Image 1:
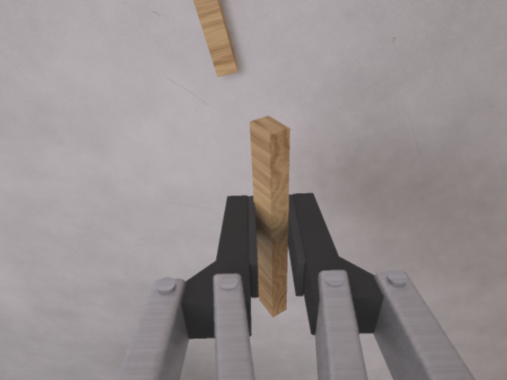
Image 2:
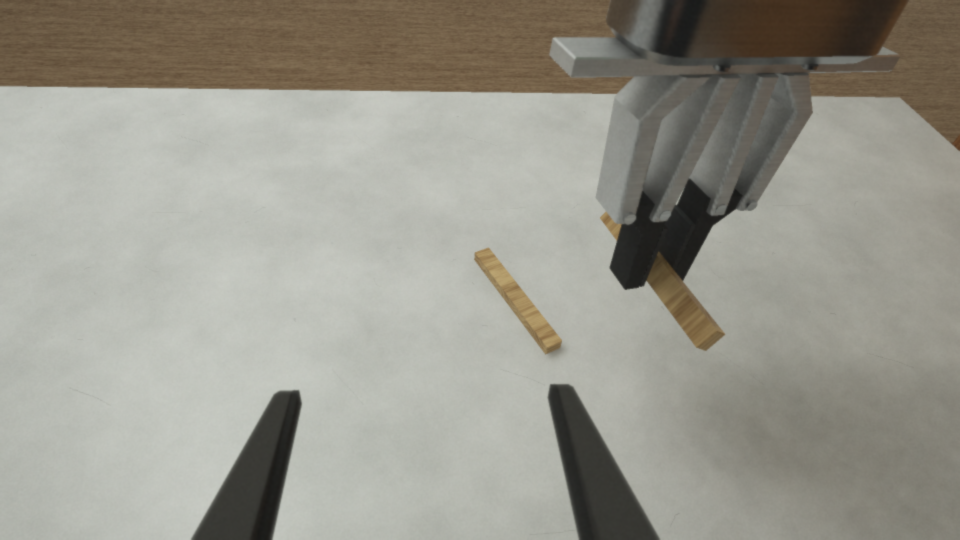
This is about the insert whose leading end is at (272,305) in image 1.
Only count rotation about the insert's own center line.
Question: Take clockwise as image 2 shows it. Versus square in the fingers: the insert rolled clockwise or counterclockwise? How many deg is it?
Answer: 31 degrees clockwise
